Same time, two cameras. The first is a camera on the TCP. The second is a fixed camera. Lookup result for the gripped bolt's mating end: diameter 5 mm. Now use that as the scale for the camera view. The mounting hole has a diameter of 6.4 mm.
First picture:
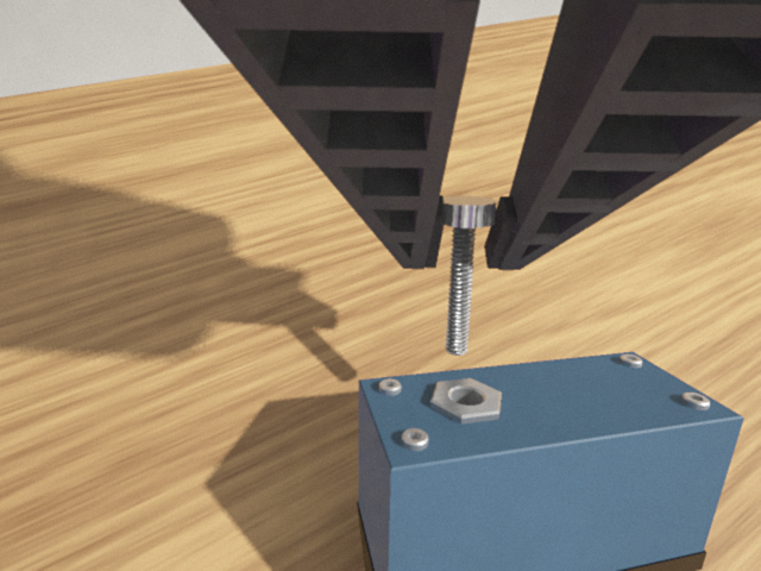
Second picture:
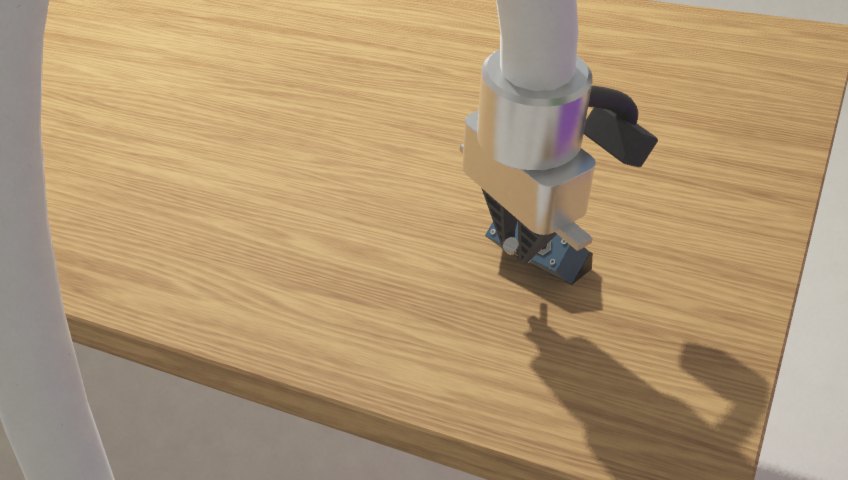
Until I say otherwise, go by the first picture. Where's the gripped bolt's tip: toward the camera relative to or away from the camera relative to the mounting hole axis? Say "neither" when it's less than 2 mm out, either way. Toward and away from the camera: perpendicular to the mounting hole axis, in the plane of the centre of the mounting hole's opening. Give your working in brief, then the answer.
The first picture: tip at (456, 350), mounting hole at (466, 395)
The second picture: tip at (527, 260), mounting hole at (542, 245)
Let g be the gap along the axis, d the offset away from the first picture's camera, and s the offset to the right in the first picture
s ≈ -2.8 mm
In the first picture it looks 9.3 mm out along the axis: 0.86 g + 0.51 d + 0.01 s = 9.3
In the second picture it looks 15.1 mm across the axis (down is positive): 0.97 d - 0.24 s = 15.1
Solving: g = 2.0 mm, d = 14.9 mm
Answer: away
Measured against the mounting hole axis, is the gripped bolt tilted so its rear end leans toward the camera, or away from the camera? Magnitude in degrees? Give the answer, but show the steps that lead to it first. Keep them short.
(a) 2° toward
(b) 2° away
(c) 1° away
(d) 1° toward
If it were straight, the gripped bolt would be seen about 64° from end-on
It's seen about 62° from end-on
Its rear end leans 64 - 62 = 2° toward the camera, so its tip points away from the camera
Answer: a
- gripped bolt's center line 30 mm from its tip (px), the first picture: (464, 217)
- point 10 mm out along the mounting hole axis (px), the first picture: (470, 348)
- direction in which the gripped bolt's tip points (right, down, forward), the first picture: [0.00, 0.94, 0.34]
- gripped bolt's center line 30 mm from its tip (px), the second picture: (512, 246)
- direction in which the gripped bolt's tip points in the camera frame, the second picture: [0.46, 0.33, 0.82]
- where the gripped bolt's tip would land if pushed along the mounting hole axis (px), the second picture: (529, 260)
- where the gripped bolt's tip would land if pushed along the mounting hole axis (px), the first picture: (455, 359)
